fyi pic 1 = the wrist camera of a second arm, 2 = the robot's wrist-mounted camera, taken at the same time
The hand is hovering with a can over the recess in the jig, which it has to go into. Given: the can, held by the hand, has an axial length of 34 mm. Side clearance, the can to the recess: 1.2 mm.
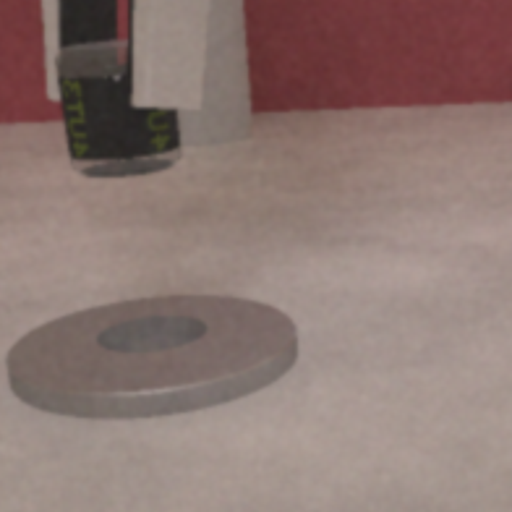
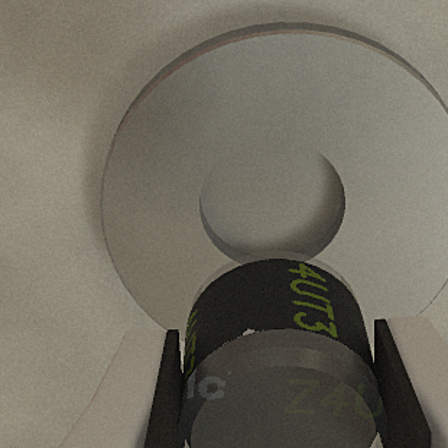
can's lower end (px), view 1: [127, 168]
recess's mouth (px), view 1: [152, 333]
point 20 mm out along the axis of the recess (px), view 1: [144, 271]
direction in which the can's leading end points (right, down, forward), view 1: [0.08, 0.89, 0.45]
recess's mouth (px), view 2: [272, 206]
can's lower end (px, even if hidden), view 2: [274, 321]
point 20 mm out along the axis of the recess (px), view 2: [276, 245]
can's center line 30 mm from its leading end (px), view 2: [282, 425]
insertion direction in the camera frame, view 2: [-0.03, -0.45, 0.89]
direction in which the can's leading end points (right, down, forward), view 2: [-0.03, -0.45, 0.89]
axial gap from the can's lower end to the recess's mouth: 51 mm
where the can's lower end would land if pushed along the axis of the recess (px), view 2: [265, 205]
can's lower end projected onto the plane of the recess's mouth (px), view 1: [149, 332]

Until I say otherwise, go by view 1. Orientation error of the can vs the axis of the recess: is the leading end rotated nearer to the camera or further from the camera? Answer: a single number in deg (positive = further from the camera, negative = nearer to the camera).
0

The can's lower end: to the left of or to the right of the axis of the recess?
left

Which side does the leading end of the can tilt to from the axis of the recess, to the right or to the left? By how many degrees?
0 deg

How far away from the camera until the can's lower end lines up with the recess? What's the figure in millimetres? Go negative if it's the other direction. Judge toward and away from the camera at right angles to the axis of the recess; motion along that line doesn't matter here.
-2

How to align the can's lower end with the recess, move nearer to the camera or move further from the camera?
nearer

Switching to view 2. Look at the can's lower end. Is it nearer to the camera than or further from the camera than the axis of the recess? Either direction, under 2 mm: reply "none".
none
